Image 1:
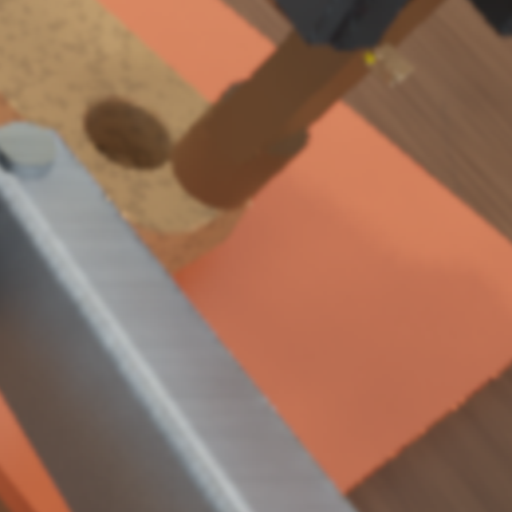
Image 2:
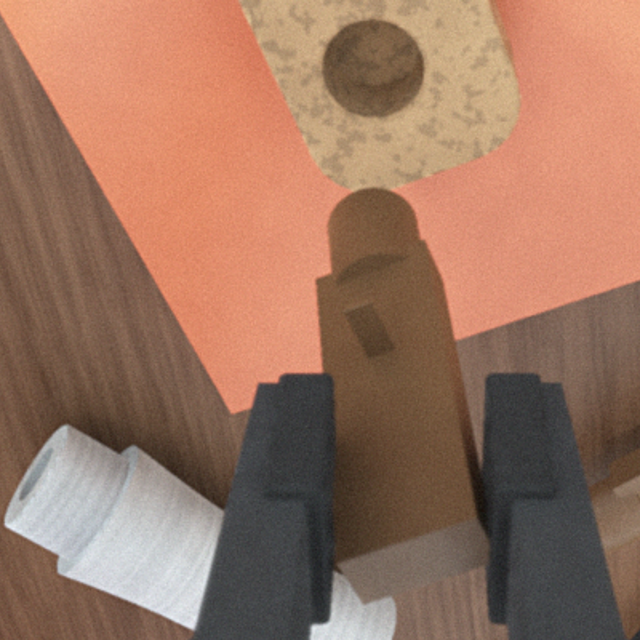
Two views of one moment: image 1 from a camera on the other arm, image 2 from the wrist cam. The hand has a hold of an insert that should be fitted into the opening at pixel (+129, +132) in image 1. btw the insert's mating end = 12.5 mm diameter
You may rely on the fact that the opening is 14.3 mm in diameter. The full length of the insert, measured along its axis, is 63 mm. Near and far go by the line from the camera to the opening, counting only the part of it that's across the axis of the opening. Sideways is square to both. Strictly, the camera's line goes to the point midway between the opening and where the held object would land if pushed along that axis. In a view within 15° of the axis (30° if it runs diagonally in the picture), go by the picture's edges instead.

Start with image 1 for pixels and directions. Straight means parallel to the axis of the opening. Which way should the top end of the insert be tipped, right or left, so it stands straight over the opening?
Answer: It should be tipped left.

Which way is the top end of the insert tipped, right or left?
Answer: It's tipped right.

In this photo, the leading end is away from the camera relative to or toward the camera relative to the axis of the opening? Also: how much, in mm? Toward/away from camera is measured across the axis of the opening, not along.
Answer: 11.6 mm toward

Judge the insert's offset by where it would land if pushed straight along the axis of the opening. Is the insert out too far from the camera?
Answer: No
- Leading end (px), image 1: (208, 174)
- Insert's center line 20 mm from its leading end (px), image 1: (282, 101)
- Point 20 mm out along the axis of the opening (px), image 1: (172, 53)
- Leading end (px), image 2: (372, 224)
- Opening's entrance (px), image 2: (373, 71)
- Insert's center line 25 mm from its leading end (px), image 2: (387, 336)
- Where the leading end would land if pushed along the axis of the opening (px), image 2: (374, 183)
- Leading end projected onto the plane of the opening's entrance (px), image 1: (178, 222)
